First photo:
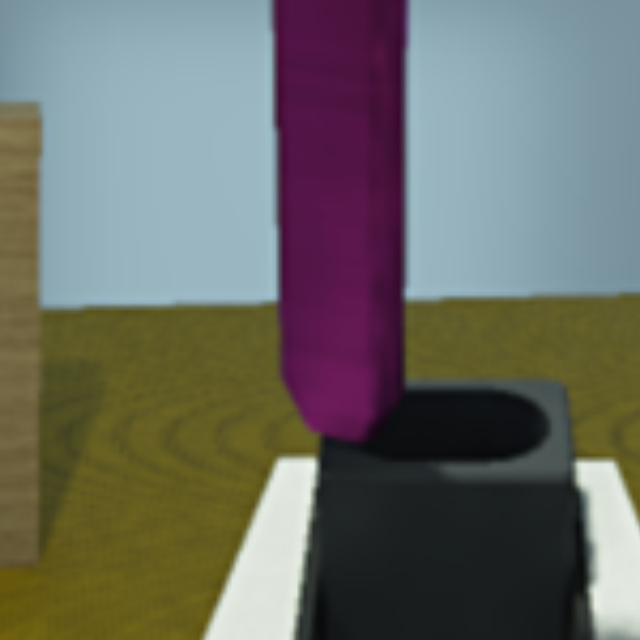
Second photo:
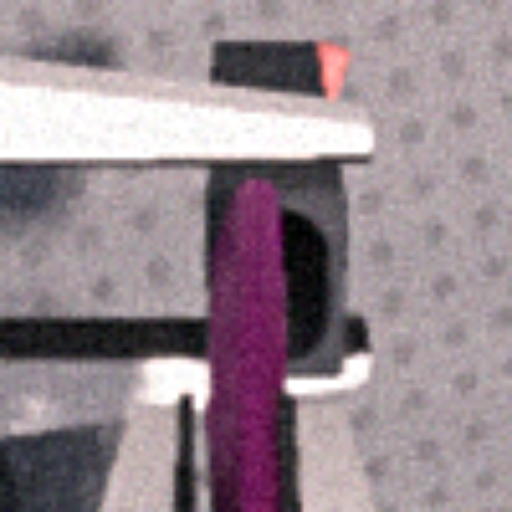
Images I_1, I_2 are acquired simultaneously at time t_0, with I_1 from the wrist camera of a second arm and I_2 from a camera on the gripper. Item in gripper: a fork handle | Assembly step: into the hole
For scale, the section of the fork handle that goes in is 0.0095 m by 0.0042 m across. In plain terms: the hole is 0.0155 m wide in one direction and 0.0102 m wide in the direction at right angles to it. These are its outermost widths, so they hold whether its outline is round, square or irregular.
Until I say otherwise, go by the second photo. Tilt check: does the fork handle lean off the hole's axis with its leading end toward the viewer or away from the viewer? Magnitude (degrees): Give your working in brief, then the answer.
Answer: Leading end at [246, 214]
50 mm back along its center line: [246, 429]
If it were straight, that would be at [250, 423]
The difference has a component of 6.1 px away from the viewer
At about 13.44 px/mm, that's 6.1 / 13.44 = 0.5 mm
Its tail end leans asin(0.5 / 50) = 1° that way, so its leading end points toward the viewer
=> Toward, 1 degree
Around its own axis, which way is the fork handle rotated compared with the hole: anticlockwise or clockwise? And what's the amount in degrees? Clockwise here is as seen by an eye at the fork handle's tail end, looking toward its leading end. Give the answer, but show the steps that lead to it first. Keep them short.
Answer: Across its leading end, its midline runs from [233, 209] to [258, 218]
Matched to the hole, that would run from [232, 214] to [259, 214]
So it's rolled about 21° clockwise
=> Clockwise, 21 degrees
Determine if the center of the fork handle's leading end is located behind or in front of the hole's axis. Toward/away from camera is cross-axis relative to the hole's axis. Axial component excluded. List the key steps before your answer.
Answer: The second photo: leading end at [246, 214], hole at [276, 286]
The first photo: leading end at [342, 428], hole at [446, 424]
Let g be the gap along the axis, d the offset away from the second photo's camera, and s the offset to the right in the second photo
s ≈ -2.6 mm
In the second photo it looks -6.8 mm out along the axis: 0.32 g + 0.95 d + 0.02 s = -6.8
In the first photo it looks -0.3 mm out along the axis: 0.84 g + 0.02 d + 0.54 s = -0.3
Solving: g = 1.5 mm, d = -7.6 mm
=> In front
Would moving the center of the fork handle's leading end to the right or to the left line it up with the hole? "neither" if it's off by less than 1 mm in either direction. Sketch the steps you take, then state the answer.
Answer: Leading end at [246, 214], hole at [276, 286]
Gap along the axis ≈ 1.4 mm
Pushed straight in, it lands at [246, 209]
Its miss has a component of 27.1 px to the left
Scale that way ≈ 10.59 px/mm
Offset = 27.1 / 10.59 = 2.6 mm
=> Right
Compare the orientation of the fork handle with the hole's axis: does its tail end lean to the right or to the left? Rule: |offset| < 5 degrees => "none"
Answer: none
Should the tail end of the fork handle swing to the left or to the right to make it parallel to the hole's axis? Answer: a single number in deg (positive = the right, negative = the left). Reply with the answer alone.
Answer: 0
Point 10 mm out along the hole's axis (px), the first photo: [447, 306]
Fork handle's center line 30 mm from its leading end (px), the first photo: [339, 45]
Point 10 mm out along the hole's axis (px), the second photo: [278, 322]
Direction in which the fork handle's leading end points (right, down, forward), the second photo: [-0.02, -0.19, 0.98]
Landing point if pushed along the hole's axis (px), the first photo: [342, 444]
